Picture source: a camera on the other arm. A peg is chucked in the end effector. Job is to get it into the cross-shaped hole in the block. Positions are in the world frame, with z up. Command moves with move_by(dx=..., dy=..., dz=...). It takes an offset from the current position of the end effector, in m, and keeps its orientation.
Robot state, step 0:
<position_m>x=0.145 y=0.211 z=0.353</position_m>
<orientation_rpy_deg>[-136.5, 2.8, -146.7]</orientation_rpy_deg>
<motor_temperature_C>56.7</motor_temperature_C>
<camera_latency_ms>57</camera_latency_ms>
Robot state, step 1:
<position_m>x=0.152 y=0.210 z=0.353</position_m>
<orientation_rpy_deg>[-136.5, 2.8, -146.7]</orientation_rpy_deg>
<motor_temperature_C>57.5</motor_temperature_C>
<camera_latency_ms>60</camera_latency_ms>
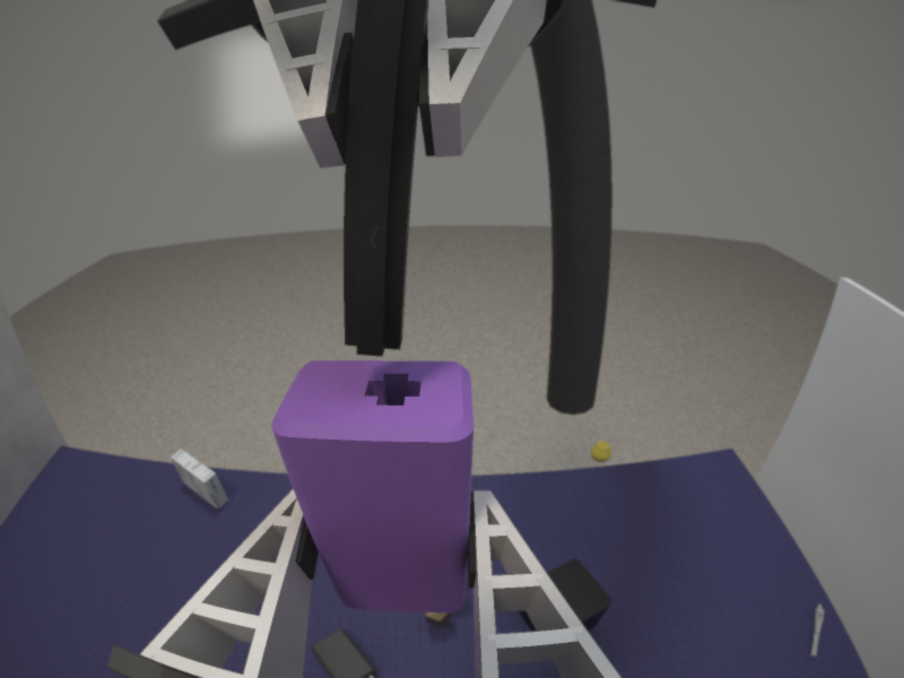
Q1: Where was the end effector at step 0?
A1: x=0.145 y=0.211 z=0.353
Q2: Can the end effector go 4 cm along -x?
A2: move_by(dx=-0.040, dy=0.000, dz=0.000)
